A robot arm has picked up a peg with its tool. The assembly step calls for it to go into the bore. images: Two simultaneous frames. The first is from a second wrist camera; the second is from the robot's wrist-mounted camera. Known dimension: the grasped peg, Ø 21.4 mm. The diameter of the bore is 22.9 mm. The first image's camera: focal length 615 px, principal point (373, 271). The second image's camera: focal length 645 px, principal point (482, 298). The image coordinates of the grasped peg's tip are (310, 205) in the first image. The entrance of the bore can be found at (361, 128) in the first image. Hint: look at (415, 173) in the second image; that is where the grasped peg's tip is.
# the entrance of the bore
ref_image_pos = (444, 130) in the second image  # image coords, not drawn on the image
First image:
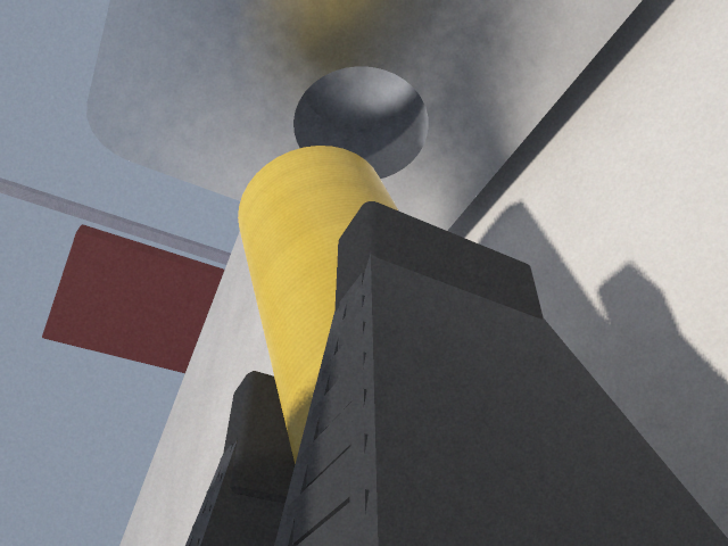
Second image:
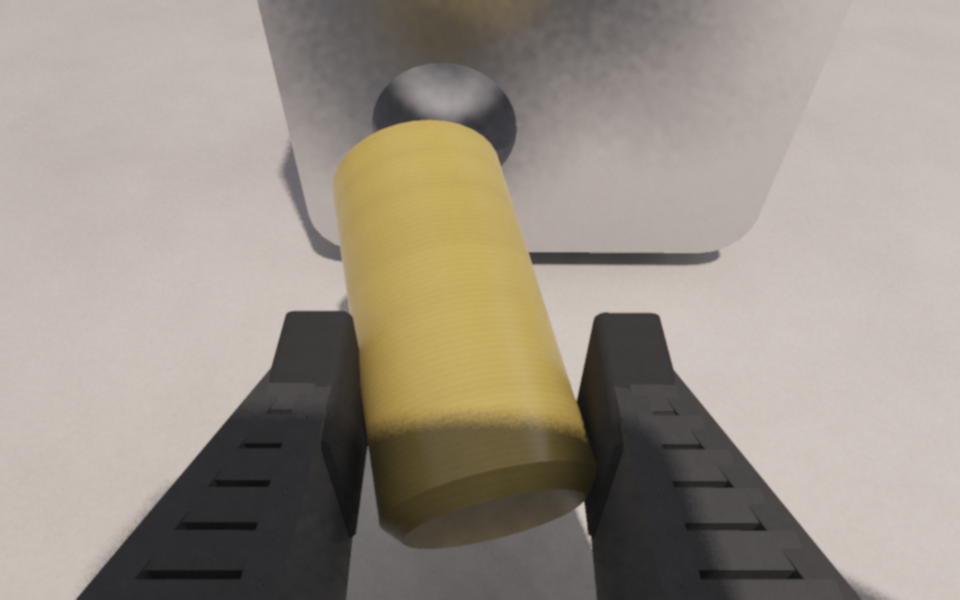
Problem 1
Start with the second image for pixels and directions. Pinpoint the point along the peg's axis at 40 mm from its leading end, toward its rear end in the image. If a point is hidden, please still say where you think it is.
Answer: (485, 477)
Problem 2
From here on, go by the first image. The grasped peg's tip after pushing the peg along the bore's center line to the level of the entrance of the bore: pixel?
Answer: (316, 124)
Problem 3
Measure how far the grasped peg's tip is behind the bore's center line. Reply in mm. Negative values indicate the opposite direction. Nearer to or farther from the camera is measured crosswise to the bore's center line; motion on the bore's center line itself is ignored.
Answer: -0.4
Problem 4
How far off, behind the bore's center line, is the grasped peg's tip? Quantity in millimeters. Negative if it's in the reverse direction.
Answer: -0.4
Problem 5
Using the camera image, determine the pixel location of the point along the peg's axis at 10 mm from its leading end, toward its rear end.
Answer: (327, 246)
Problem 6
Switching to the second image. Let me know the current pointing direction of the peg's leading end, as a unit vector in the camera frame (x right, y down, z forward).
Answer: [-0.22, -0.84, 0.50]
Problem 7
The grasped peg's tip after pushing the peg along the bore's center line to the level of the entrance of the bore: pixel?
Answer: (424, 89)
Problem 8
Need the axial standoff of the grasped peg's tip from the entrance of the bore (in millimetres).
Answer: 20.6 mm
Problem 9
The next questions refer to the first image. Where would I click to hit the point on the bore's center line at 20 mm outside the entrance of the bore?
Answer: (362, 206)
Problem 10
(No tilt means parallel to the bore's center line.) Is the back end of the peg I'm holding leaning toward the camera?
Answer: Yes.
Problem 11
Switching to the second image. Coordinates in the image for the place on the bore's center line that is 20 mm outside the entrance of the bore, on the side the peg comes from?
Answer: (439, 213)
